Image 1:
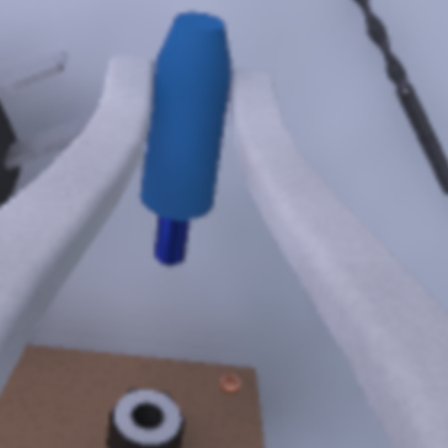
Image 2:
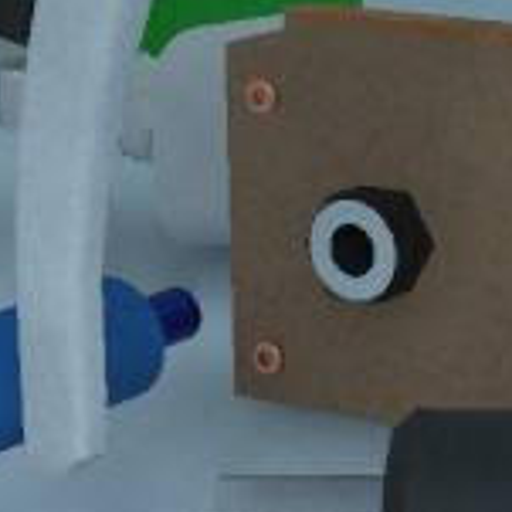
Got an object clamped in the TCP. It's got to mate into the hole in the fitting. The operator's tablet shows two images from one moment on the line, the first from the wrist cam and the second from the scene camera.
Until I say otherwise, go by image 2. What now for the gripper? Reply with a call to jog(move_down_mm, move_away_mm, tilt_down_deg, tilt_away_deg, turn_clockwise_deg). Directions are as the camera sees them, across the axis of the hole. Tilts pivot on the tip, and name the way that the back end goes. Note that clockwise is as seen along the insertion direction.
jog(0.2, 0.1, 0, 0, 0)
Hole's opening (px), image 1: (147, 416)
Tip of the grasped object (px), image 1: (168, 259)
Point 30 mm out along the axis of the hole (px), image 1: (169, 258)
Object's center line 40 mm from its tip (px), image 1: (198, 29)
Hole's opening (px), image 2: (352, 250)
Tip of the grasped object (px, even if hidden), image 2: (184, 311)
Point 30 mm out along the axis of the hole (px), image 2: (183, 313)
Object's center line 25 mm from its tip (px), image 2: (18, 373)
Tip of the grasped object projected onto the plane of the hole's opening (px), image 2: (352, 248)
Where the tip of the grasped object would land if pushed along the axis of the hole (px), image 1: (147, 417)
